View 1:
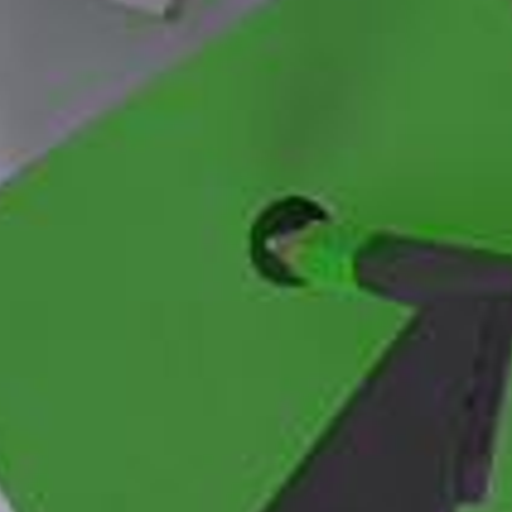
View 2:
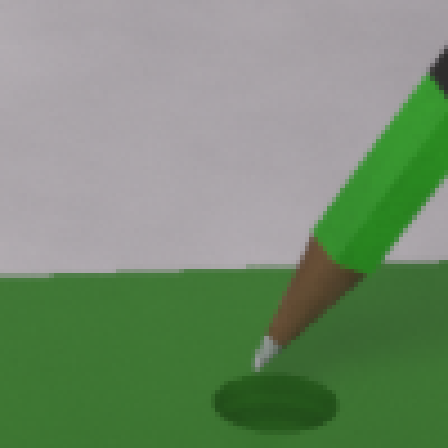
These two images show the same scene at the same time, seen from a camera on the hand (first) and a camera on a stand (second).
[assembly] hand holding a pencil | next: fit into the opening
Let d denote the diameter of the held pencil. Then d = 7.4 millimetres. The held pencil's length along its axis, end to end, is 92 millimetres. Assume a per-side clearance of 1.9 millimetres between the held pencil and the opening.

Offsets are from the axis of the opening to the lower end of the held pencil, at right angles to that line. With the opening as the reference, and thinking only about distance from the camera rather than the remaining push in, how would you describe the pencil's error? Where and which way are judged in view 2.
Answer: Further from the camera than the target
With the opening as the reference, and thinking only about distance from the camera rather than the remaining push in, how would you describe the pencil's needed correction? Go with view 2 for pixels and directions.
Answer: Closer to the camera
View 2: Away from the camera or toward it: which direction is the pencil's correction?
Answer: Toward the camera.
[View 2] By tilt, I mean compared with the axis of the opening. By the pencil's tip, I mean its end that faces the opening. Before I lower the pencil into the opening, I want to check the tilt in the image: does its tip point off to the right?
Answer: No
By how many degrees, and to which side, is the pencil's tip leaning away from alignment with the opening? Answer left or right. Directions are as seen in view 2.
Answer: 27.5 degrees, left
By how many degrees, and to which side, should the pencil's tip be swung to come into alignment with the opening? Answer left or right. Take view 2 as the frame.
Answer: 27.5 degrees, right
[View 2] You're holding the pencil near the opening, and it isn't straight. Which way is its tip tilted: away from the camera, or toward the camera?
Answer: away
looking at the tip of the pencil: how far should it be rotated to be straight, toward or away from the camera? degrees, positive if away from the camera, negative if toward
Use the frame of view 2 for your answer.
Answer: -13.7°
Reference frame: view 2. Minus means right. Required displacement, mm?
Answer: -1.9 mm
